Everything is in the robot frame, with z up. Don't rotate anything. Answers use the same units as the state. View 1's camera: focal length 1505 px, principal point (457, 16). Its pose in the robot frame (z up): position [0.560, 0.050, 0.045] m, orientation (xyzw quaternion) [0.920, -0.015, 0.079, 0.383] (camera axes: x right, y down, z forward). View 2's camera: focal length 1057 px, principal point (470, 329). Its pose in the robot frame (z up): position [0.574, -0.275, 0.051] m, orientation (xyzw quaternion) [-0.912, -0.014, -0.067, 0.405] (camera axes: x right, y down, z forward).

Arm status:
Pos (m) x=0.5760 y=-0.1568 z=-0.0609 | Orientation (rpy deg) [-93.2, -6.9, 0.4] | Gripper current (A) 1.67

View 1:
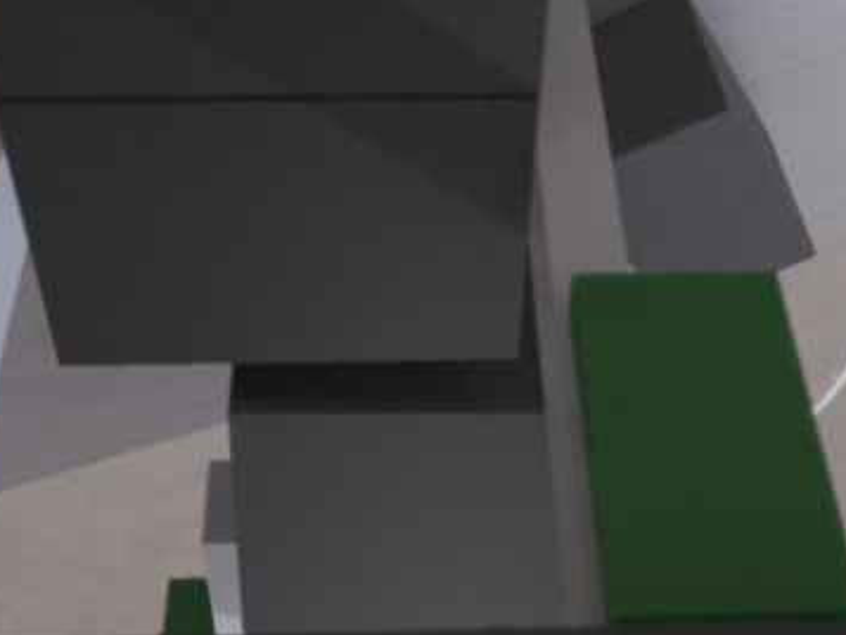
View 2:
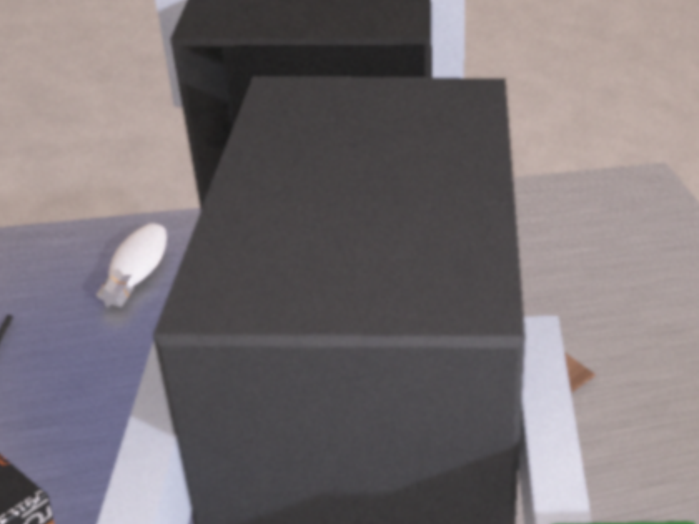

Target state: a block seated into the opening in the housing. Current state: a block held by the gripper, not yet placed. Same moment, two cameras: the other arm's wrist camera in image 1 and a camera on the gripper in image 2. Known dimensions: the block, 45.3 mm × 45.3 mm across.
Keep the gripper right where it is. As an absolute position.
x=0.5760 y=-0.1568 z=-0.0609
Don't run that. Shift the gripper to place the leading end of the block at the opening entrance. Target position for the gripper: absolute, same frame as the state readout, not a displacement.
x=0.5612 y=-0.1442 z=-0.0633
